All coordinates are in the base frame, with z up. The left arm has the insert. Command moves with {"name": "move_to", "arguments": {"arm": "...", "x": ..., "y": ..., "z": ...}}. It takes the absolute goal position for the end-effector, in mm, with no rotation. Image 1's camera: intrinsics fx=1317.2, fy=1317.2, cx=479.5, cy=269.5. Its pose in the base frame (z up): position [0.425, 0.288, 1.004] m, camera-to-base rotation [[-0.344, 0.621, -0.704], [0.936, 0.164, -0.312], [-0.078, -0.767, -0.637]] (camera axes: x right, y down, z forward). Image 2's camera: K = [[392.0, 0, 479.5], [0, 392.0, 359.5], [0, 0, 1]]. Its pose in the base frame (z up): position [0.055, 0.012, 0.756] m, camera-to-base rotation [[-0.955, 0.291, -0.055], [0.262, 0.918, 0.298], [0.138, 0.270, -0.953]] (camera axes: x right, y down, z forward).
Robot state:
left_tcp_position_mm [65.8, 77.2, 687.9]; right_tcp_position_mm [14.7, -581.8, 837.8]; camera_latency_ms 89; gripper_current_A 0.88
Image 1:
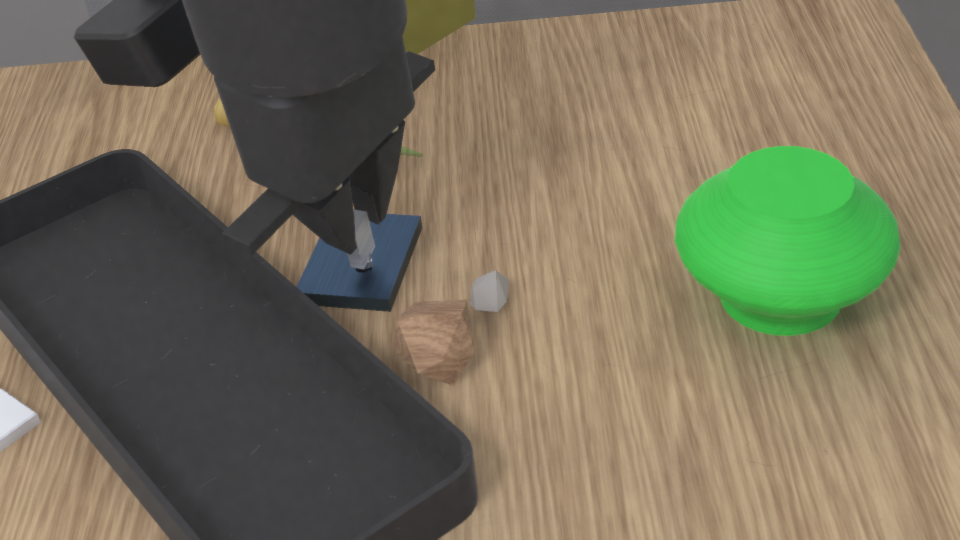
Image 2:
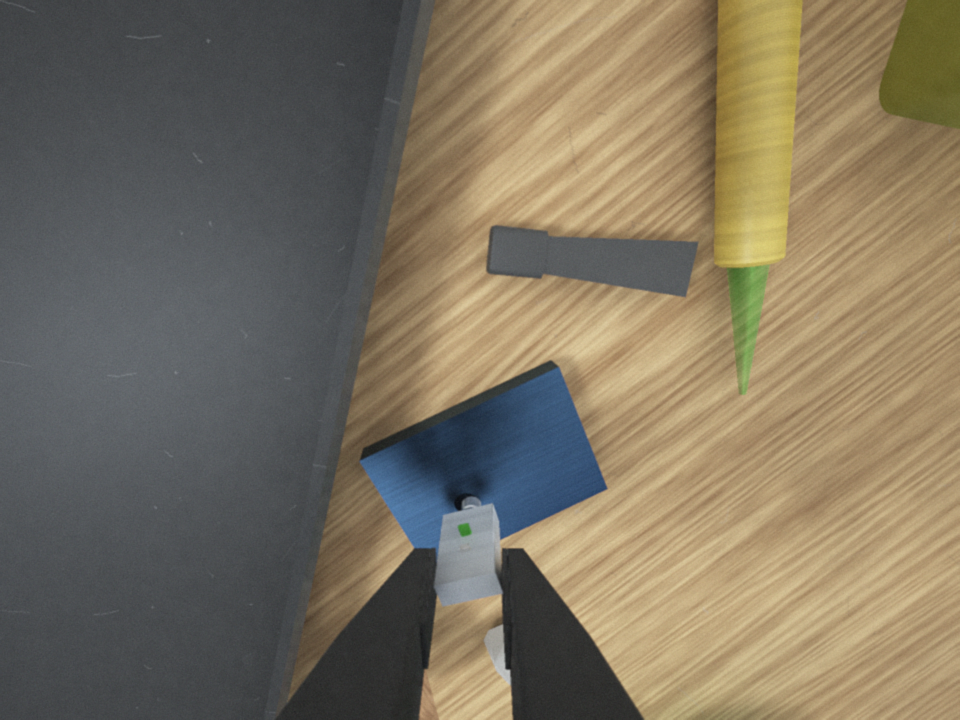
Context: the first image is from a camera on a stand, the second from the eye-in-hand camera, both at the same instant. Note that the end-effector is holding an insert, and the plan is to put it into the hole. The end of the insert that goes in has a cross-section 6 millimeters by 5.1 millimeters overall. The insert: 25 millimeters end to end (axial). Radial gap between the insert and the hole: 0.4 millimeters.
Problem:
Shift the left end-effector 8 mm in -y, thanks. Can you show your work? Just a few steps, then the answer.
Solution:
Now at [65.8, 77.2, 687.9]
Move by [0.0, -8.0, 0.0]
x: 65.8 + 0.0 = 65.8
y: 77.2 - 8.0 = 69.2
z: 687.9 + 0.0 = 687.9
Answer: {"name": "move_to", "arguments": {"arm": "left", "x": 65.8, "y": 69.2, "z": 687.9}}
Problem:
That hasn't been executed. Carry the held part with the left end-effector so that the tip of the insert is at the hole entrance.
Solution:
{"name": "move_to", "arguments": {"arm": "left", "x": 67.3, "y": 76.6, "z": 687.4}}
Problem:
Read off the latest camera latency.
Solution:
89 ms
